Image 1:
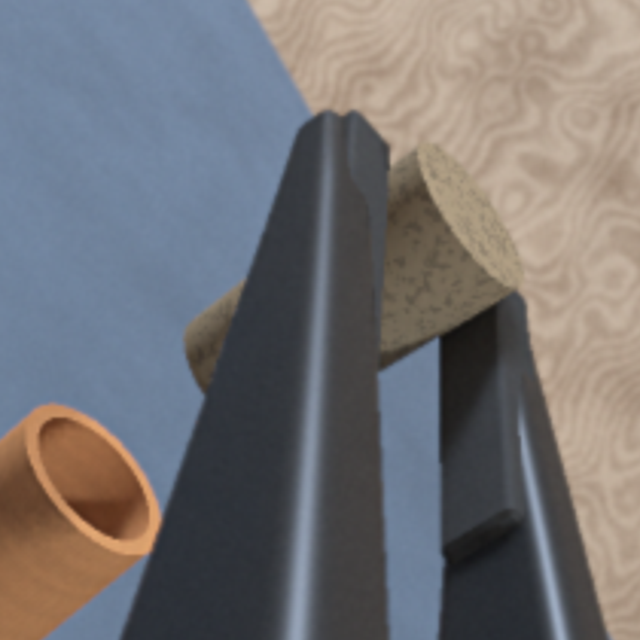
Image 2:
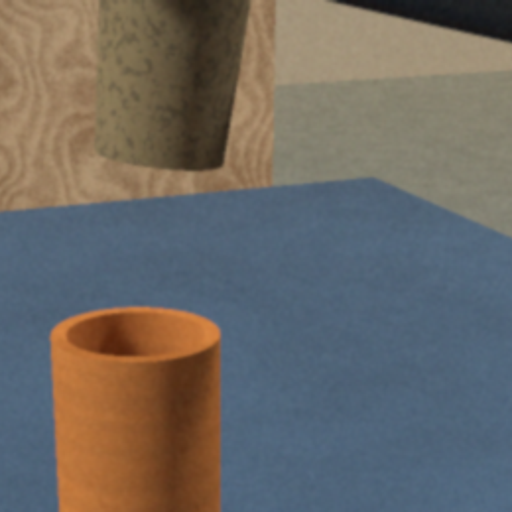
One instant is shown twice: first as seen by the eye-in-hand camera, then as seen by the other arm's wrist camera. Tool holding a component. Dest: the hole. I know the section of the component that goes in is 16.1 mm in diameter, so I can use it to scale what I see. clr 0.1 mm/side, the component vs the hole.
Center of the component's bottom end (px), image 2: [159, 157]
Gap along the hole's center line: 20.8 mm
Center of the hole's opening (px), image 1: [95, 478]

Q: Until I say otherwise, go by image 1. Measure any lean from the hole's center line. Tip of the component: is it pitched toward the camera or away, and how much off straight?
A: Away, 4°
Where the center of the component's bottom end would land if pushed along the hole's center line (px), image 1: [91, 495]
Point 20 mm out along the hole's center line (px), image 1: [226, 366]
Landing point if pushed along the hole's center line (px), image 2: [162, 334]
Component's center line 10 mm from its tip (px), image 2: [168, 65]

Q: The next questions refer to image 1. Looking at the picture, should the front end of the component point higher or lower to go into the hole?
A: lower
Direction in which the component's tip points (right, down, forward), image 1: [-0.78, 0.54, 0.31]

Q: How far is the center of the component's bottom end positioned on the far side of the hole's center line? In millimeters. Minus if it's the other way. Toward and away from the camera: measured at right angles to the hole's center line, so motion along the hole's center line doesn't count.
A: -3.0

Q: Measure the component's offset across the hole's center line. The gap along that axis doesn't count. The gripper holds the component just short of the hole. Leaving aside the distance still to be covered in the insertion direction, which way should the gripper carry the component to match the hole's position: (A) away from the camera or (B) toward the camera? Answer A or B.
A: A
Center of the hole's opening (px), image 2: [135, 333]
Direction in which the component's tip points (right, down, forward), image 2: [-0.12, 0.92, 0.37]
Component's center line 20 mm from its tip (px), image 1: [381, 275]
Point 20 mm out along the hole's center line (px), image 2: [131, 163]
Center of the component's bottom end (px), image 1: [231, 377]
